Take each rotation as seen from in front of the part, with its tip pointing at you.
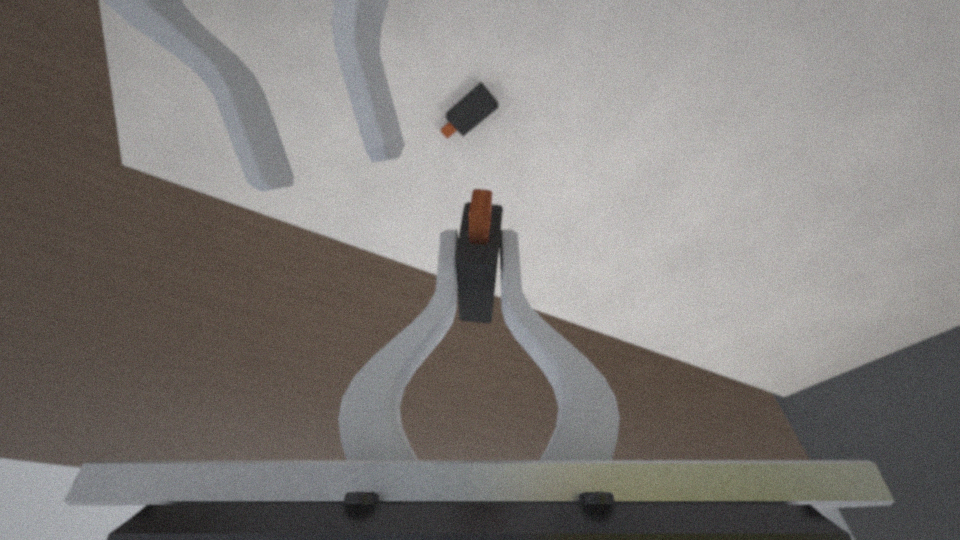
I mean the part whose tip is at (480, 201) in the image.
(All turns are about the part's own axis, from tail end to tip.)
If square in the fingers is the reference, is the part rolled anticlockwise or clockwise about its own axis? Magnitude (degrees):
clockwise, 6.3°
